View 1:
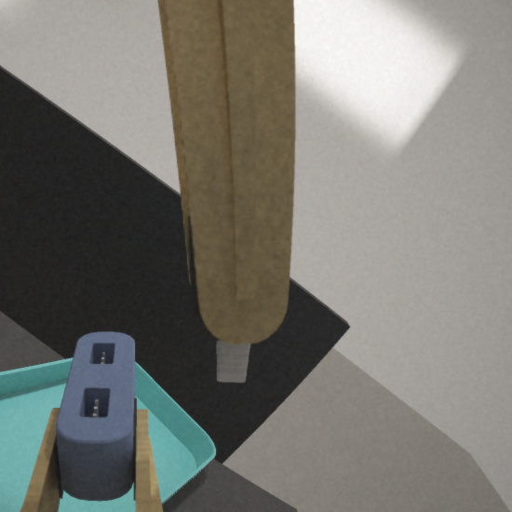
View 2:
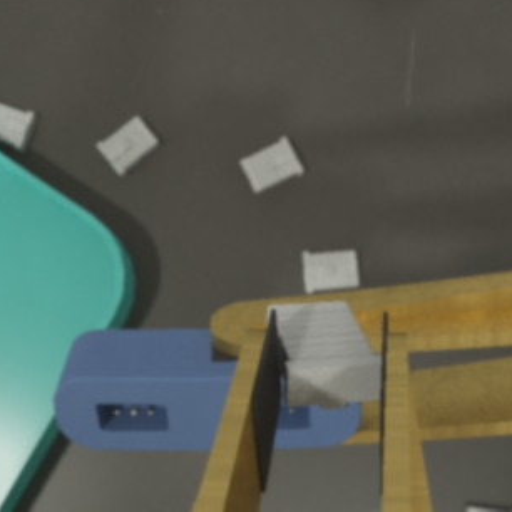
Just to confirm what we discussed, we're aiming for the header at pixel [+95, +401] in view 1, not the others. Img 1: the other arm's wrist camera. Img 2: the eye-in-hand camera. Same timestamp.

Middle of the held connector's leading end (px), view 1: (230, 363)
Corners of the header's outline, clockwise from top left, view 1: (84, 387), (110, 388), (107, 417), (78, 417)
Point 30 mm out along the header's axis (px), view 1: (90, 273)
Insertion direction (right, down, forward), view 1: [0.00, 0.97, 0.25]
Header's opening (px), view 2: (273, 416)
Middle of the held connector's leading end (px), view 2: (306, 318)
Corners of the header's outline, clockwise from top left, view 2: (236, 403), (309, 401), (311, 428), (239, 430)
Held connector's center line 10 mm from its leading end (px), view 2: (323, 354)
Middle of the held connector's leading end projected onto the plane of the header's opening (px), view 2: (304, 275)
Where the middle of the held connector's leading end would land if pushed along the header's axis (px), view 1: (226, 417)
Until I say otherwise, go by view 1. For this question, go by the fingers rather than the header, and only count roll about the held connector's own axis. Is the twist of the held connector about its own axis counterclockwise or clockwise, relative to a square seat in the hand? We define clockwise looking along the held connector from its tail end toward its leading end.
Clockwise
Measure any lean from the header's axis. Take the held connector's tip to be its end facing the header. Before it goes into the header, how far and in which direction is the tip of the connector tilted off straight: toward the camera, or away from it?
12.2° away from the camera
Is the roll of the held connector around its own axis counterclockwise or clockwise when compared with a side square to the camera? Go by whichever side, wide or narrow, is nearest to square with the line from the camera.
Counterclockwise
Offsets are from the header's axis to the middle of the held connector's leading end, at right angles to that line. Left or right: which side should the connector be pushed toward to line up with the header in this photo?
left
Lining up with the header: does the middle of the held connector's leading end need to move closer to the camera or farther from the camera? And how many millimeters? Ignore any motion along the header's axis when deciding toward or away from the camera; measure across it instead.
5.5 mm farther
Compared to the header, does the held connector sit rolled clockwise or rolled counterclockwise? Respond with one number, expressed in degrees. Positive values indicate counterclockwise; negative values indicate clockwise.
-6.1
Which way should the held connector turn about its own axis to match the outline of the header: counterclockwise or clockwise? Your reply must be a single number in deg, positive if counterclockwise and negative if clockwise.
6.1
